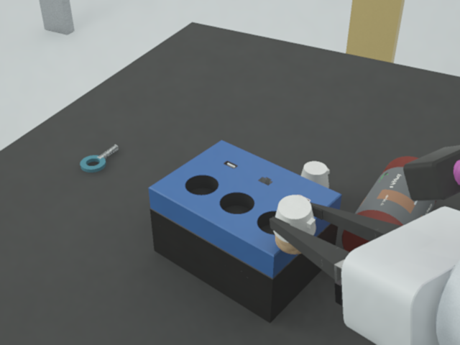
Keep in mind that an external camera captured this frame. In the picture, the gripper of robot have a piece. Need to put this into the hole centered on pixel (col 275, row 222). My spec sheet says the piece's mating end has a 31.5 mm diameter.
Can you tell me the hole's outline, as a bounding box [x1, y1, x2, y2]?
[256, 210, 293, 234]
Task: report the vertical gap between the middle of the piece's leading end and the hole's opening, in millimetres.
6.3 mm
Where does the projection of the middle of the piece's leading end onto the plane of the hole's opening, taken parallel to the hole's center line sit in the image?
(293, 245)
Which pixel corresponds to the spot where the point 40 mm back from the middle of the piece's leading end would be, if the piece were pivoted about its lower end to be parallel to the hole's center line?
(297, 202)
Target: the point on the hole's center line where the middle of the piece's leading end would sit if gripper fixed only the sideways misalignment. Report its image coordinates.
(275, 217)
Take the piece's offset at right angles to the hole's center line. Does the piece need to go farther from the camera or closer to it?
Farther from the camera, by 27.5 mm.
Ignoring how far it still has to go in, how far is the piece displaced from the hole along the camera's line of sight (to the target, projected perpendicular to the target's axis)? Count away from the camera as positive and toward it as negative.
-27.5 mm
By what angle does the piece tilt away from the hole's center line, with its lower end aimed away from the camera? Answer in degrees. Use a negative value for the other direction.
+8
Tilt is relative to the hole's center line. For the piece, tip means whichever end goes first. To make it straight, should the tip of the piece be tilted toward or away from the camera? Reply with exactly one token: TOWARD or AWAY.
TOWARD
